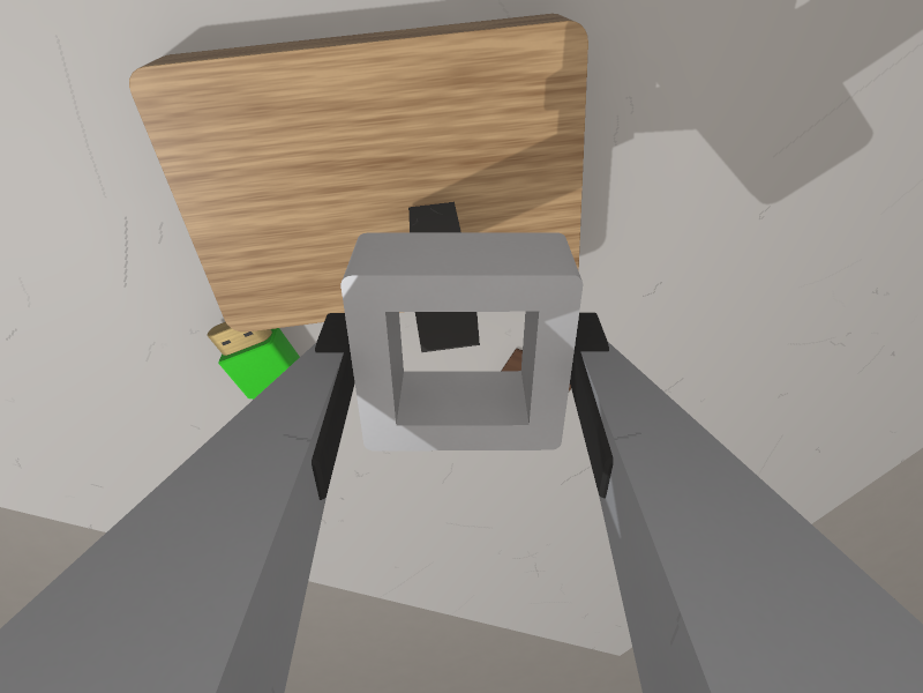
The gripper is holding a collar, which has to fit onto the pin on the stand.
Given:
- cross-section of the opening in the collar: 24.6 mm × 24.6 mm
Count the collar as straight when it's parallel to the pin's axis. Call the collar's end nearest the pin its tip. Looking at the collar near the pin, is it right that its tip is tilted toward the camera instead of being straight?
No
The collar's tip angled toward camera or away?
away
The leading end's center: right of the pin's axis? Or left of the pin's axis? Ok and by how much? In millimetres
right, 3.1 mm
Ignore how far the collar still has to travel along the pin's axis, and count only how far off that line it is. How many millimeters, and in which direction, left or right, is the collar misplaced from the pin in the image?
3.1 mm, right
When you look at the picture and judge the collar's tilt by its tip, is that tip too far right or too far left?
The tip is too far right.
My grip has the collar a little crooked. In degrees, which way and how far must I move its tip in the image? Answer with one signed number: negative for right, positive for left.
5°
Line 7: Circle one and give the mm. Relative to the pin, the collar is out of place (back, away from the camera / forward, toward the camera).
Forward, toward the camera, 9.2 mm
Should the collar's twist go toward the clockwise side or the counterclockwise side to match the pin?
counterclockwise
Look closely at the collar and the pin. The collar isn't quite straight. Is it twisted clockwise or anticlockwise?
clockwise
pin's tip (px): (448, 328)
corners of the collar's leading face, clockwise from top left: (356, 232), (567, 231), (549, 394), (375, 395)
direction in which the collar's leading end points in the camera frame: [-0.01, -0.57, 0.82]
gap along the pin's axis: 11.7 mm
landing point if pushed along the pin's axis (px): (457, 291)
